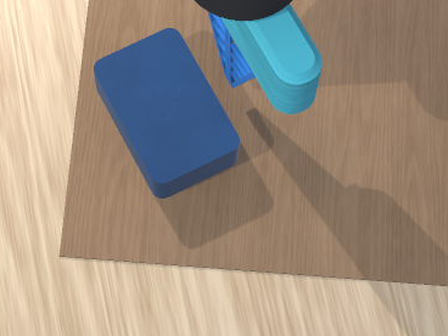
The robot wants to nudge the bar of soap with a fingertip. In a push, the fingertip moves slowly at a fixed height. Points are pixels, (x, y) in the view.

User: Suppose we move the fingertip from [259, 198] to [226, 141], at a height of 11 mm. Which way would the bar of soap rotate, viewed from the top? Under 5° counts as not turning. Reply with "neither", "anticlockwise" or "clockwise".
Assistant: anticlockwise
